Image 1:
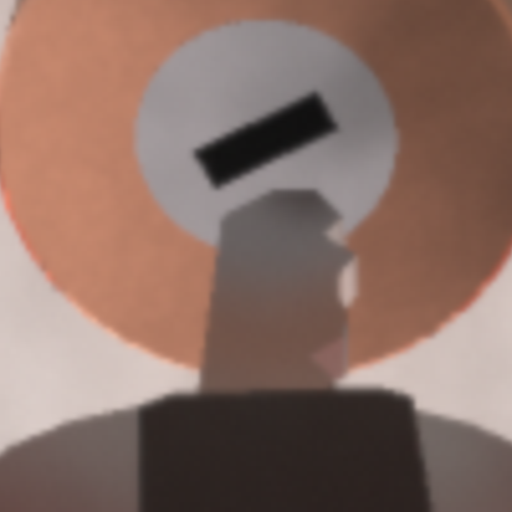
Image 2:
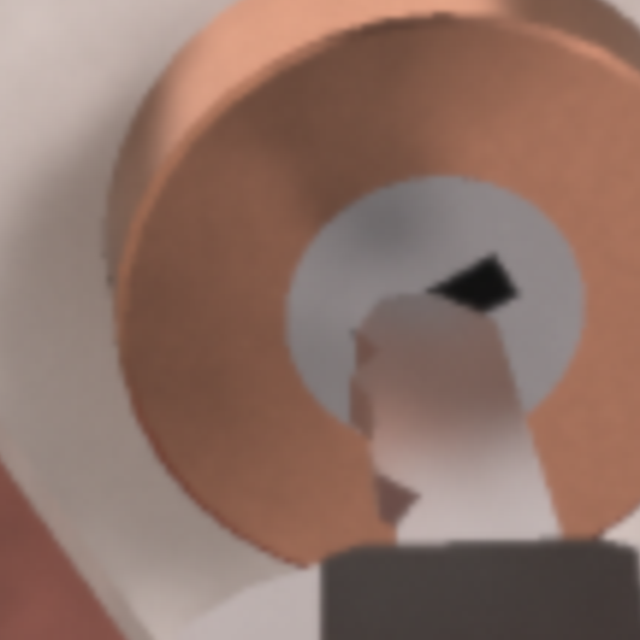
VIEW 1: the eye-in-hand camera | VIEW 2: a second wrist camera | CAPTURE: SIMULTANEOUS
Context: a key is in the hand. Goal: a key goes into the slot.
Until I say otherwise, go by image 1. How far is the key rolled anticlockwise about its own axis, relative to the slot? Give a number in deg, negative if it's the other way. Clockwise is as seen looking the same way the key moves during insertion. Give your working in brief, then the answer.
Across its tip, its midline runs from (274, 208) to (316, 208)
Matched to the slot, that would run from (277, 217) to (314, 199)
So it's rolled about 28° clockwise
Final answer: -28
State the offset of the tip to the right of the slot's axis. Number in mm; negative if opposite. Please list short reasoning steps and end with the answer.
Tip at (295, 208), slot at (265, 140)
Gap along the axis ≈ 3.9 mm
Pushed straight in, it lands at (299, 174)
Its miss has a component of 37.6 px to the right
Scale that way ≈ 20.7 px/mm
Offset = 37.6 / 20.7 = 1.8 mm
Final answer: +1.8
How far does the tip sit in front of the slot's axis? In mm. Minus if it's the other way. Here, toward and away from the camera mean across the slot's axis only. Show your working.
Image 1: tip at (295, 208), slot at (265, 140)
Image 2: tip at (407, 316), slot at (435, 313)
Let g be the gap along the axis, d the offset away from image 1's camera, and s the offset to the right in image 1
s ≈ 1.8 mm
In image 1 it looks 3.0 mm out along the axis: 0.42 g + 0.91 d - 0.01 s = 3.0
In image 2 it looks -0.2 mm out along the axis: 0.44 g - 0.84 d - 0.31 s = -0.2
Solving: g = 3.8 mm, d = 1.6 mm
Final answer: -1.6
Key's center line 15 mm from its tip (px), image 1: (281, 351)
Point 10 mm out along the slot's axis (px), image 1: (254, 230)
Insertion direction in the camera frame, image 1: [0.08, -0.42, 0.90]
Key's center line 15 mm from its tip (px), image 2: (450, 486)
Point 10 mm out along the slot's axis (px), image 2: (465, 417)
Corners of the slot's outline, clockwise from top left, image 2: (350, 331), (494, 251), (520, 294), (377, 374)
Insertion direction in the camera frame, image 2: [-0.10, -0.41, 0.91]
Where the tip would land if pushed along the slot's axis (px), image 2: (396, 277)
